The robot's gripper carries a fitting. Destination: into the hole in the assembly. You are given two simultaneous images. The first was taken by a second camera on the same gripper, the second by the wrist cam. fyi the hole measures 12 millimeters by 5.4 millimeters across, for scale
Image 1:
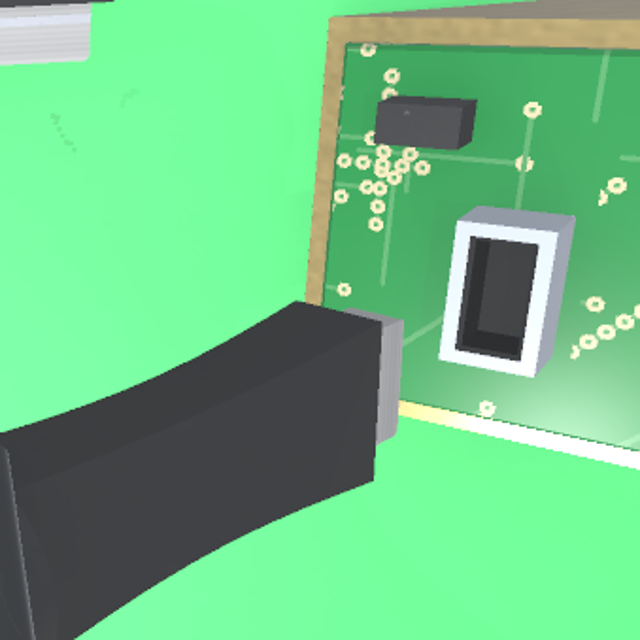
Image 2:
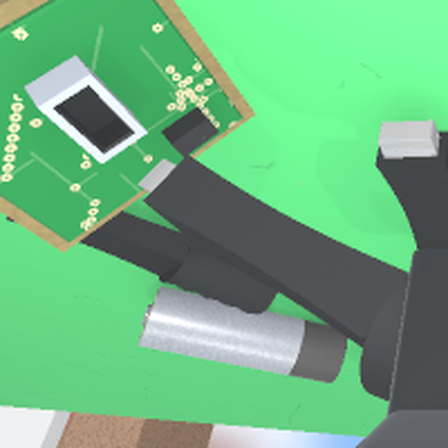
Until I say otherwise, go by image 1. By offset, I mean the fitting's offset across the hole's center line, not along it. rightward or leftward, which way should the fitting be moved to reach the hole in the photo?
rightward

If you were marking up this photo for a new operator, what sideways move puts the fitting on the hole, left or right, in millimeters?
Right, 3 mm

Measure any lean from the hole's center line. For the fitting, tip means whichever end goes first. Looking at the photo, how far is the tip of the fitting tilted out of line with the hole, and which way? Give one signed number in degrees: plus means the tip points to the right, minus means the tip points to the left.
14.1°

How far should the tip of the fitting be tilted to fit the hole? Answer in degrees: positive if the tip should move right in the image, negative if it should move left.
-14.1°

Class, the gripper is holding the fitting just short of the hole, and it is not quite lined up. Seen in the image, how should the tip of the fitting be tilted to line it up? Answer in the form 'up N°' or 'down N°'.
down 4.3°

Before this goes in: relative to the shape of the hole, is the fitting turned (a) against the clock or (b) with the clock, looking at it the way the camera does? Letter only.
a

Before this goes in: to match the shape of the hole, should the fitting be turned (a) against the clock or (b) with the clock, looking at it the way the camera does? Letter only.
b
